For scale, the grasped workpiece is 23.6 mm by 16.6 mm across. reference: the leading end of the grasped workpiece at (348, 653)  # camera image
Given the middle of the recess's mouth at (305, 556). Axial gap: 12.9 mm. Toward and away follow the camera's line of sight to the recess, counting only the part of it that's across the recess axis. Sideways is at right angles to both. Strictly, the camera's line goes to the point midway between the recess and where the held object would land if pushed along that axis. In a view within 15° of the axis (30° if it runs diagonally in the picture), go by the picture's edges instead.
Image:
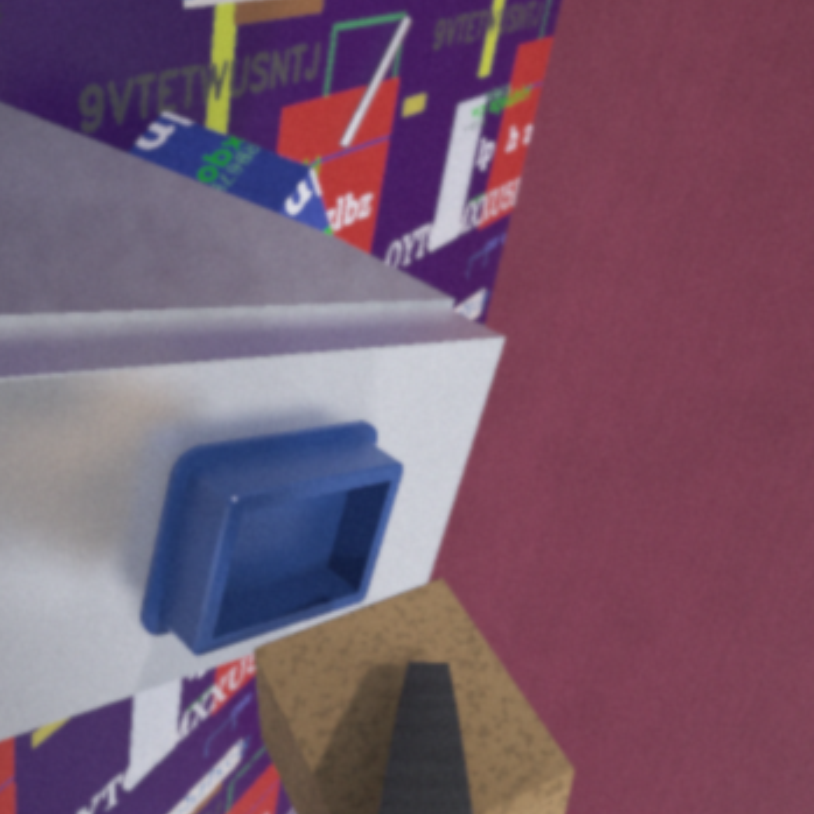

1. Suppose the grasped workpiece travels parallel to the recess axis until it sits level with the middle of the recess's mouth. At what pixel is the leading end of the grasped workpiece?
(282, 594)
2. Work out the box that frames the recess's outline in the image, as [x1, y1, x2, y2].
[211, 480, 391, 639]
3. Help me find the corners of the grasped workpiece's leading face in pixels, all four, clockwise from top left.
(258, 645), (431, 580), (427, 659), (265, 724)
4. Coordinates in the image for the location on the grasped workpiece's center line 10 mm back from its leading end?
(385, 718)
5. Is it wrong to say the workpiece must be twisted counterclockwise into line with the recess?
Yes
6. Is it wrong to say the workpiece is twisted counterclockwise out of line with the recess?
No
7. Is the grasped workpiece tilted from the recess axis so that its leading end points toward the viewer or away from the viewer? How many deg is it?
away, 5.6 degrees
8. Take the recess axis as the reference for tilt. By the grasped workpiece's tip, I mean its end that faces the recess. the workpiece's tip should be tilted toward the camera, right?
yes
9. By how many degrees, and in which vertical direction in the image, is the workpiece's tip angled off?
15.8° up
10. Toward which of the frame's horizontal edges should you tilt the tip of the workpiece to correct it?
Toward the bottom edge
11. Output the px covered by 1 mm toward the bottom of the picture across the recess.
8.0
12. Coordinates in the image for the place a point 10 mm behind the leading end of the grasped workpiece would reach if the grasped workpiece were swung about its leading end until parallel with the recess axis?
(405, 703)
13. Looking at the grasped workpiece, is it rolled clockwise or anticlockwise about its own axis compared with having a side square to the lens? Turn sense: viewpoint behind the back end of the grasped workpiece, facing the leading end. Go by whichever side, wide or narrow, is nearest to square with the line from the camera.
clockwise
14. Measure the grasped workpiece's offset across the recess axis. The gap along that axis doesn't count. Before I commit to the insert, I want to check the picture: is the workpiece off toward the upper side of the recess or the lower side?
It's off toward the lower side in the picture.
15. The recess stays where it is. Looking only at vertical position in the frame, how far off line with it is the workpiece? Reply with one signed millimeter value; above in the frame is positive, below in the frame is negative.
-5.5 mm
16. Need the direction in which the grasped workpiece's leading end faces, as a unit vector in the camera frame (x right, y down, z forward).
[-0.46, -0.55, 0.70]
